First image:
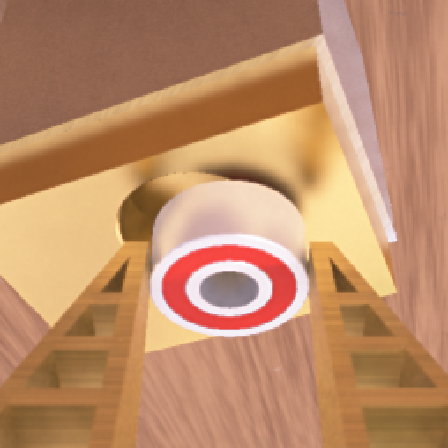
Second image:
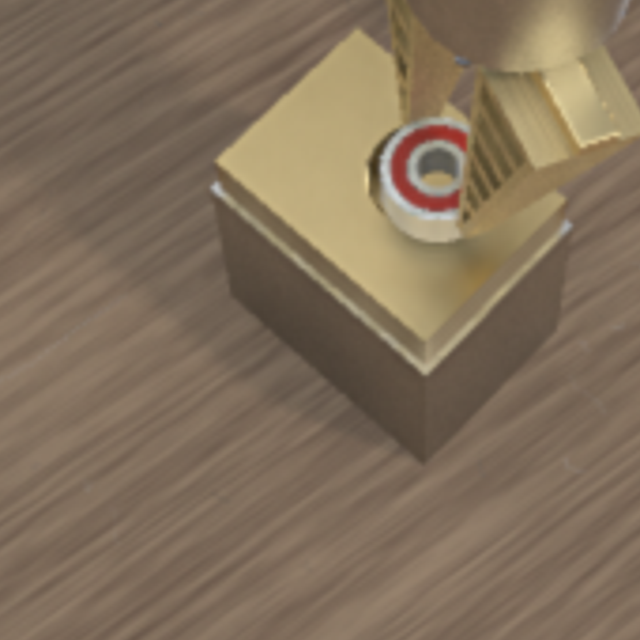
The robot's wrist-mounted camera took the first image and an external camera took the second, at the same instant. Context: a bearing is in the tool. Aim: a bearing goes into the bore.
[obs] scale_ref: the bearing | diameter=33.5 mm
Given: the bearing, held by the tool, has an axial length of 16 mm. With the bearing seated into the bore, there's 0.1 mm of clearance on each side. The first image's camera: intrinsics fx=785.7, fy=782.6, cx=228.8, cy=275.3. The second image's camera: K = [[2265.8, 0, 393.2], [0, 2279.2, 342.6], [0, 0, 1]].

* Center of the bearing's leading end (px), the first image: (229, 236)
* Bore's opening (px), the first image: (193, 230)
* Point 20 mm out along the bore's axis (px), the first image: (190, 299)
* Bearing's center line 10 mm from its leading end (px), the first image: (229, 270)
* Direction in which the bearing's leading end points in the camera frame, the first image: [0.00, -0.76, 0.65]
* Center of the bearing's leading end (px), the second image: (437, 191)
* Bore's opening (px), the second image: (423, 174)
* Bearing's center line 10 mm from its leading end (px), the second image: (437, 176)
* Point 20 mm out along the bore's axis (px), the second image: (423, 144)
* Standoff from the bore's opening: 2.7 mm
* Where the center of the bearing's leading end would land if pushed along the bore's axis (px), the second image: (437, 195)
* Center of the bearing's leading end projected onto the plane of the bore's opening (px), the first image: (229, 227)
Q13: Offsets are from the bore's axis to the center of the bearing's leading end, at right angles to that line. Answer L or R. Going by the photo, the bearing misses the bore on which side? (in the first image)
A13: R
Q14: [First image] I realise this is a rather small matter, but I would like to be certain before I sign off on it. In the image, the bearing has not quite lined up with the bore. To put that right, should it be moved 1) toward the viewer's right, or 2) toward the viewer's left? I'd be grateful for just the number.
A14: 2
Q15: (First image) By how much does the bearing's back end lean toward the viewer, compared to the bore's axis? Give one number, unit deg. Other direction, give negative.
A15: 0
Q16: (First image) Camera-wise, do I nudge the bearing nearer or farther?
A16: farther
